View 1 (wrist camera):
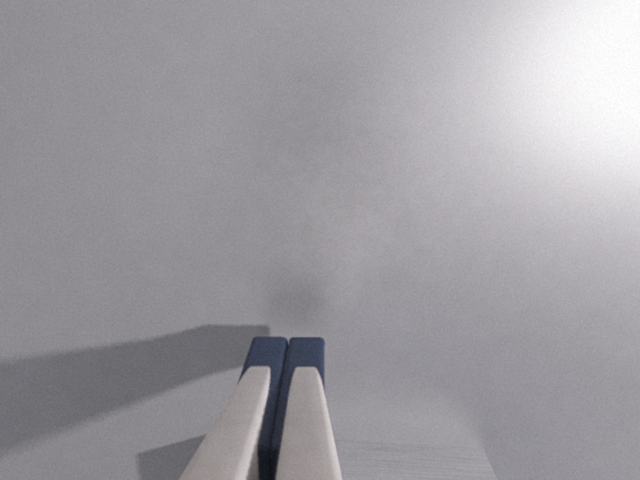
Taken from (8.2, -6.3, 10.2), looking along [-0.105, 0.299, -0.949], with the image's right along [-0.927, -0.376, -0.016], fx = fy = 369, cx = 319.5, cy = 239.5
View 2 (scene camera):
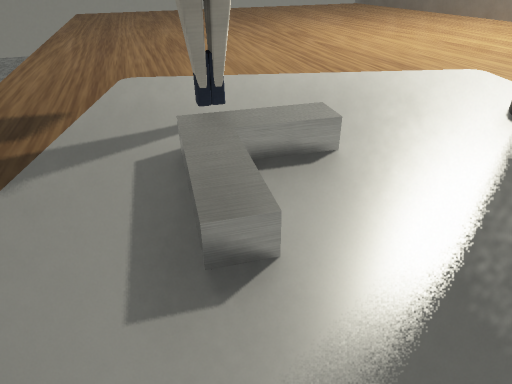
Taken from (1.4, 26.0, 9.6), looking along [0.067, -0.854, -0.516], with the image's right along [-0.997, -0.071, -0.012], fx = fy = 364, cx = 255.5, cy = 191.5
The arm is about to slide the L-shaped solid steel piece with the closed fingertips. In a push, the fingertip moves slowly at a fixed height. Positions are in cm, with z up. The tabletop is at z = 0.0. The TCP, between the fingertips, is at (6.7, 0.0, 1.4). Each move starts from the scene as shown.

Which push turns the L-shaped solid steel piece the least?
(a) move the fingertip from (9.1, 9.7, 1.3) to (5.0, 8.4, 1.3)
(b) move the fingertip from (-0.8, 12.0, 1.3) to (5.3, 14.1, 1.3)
(a)

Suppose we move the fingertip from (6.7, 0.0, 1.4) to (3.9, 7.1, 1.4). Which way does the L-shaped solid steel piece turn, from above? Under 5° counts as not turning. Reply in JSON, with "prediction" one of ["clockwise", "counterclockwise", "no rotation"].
{"prediction": "no rotation"}

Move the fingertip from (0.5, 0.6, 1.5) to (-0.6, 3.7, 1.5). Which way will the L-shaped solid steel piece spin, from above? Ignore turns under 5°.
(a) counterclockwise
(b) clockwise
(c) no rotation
b

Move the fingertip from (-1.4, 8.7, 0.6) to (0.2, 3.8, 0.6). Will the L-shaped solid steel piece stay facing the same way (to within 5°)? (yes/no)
no

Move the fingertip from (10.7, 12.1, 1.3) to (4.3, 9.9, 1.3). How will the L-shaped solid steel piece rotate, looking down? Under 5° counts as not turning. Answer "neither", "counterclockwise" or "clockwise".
counterclockwise

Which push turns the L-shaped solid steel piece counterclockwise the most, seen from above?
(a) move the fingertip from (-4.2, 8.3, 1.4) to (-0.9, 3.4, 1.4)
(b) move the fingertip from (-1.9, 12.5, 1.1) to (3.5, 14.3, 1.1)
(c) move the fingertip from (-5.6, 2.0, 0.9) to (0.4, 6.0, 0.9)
(a)

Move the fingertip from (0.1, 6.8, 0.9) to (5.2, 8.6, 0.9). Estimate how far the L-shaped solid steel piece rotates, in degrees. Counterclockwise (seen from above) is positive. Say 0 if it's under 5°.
0

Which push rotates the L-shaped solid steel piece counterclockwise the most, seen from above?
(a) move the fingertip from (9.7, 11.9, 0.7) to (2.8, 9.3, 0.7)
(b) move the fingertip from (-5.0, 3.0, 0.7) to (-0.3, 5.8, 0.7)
(a)

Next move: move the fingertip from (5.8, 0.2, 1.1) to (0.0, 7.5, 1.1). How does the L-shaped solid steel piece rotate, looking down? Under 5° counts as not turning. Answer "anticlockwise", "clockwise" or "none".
clockwise

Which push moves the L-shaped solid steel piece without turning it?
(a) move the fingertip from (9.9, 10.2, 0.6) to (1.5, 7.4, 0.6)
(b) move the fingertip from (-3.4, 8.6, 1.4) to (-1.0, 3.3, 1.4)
(a)
